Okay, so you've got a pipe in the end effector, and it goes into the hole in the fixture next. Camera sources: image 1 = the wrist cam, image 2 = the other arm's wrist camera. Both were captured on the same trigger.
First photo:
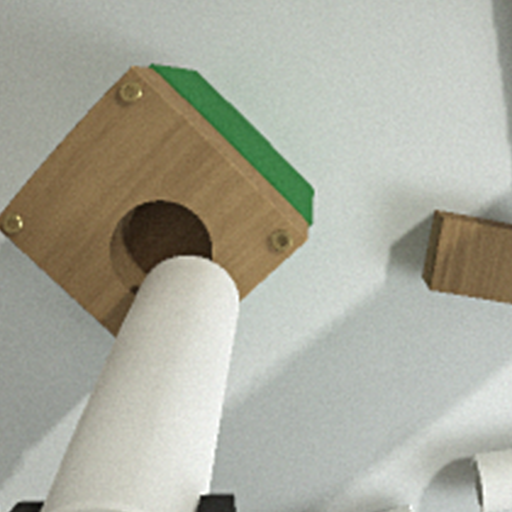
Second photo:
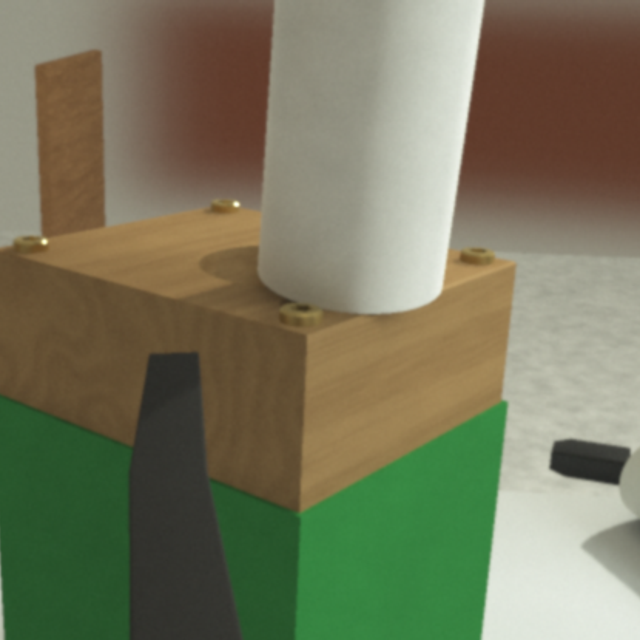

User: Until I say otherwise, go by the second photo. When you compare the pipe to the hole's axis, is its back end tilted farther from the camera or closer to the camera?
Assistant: Closer
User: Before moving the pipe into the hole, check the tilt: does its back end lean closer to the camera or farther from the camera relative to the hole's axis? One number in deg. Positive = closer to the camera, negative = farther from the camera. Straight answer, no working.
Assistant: 7
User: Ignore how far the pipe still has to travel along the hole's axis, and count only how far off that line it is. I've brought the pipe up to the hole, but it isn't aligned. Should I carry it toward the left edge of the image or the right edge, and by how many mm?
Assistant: The left edge, 11.0 mm
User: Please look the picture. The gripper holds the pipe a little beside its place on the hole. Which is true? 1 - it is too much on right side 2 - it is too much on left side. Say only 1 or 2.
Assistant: 1
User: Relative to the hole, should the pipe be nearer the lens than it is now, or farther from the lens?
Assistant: Farther
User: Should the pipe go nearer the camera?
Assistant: No
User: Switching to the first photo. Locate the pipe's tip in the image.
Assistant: (188, 303)
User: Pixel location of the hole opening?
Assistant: (160, 252)
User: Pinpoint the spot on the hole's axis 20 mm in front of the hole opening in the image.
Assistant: (146, 267)
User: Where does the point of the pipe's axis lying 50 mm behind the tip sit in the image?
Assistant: (163, 383)
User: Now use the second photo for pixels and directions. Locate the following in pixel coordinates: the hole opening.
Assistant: (286, 265)
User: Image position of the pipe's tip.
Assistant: (349, 276)
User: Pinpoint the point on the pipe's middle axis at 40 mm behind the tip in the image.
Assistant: (375, 30)
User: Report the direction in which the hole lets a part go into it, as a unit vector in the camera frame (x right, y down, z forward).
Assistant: [-0.03, 0.94, 0.34]
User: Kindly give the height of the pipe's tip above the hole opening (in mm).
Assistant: 2.2 mm
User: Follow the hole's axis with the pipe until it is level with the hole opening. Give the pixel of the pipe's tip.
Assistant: (348, 288)
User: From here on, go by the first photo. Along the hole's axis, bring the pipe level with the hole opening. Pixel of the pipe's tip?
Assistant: (189, 301)
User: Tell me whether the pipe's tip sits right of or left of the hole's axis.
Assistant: Right
